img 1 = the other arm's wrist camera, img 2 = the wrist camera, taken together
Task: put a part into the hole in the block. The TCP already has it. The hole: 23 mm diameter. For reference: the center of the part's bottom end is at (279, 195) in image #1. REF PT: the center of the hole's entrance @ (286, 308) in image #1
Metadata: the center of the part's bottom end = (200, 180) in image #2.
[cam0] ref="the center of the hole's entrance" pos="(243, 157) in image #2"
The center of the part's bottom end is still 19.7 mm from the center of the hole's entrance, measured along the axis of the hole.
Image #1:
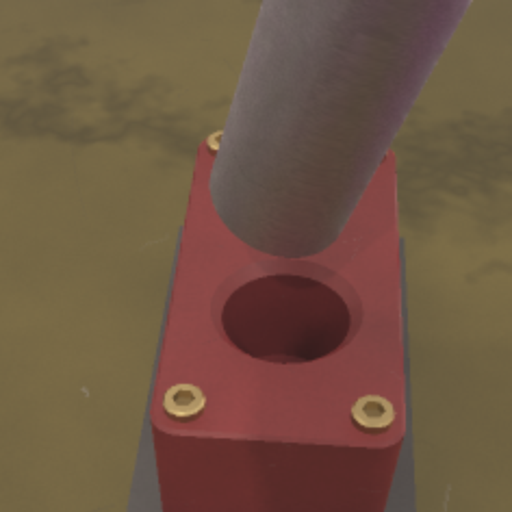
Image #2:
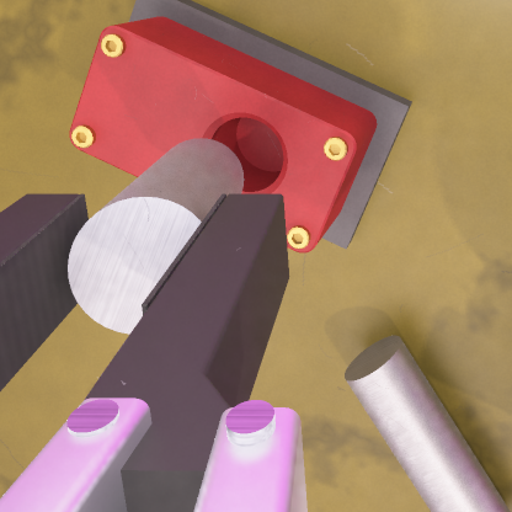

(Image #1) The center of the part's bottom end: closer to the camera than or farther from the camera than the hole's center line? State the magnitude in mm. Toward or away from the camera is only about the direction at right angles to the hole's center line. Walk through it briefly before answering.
Image #1: leading end at (279, 195), hole at (286, 308)
Image #2: leading end at (200, 180), hole at (243, 157)
Let g be the gap along the axis, d the offset away from image #1's camera, and s the offset to the right in image #1
s ≈ -2.3 mm
In image #1 it looks 17.1 mm out along the axis: 0.75 g + 0.66 d + 0.01 s = 17.1
In image #2 it looks -1.8 mm across the axis (down is positive): -0.86 d - 0.51 s = -1.8
Solving: g = 19.8 mm, d = 3.5 mm
=> 3.5 mm farther
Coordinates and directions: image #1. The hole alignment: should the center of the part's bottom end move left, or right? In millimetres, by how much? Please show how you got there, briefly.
Leading end at (279, 195), hole at (286, 308)
Gap along the axis ≈ 19.7 mm
Pushed straight in, it lands at (274, 294)
Its miss has a component of 12.8 px left
Scale that way ≈ 5.65 px/mm
Offset = 12.8 / 5.65 = 2.3 mm
=> 2.3 mm right
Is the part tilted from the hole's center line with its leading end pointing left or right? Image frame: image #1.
Left
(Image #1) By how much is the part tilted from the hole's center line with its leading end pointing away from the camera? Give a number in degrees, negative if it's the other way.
15
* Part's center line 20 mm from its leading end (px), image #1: (321, 96)
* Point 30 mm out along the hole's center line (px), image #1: (297, 147)
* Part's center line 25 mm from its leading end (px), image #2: (188, 198)
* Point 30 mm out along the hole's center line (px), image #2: (197, 190)
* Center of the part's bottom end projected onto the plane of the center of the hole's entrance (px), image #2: (230, 159)
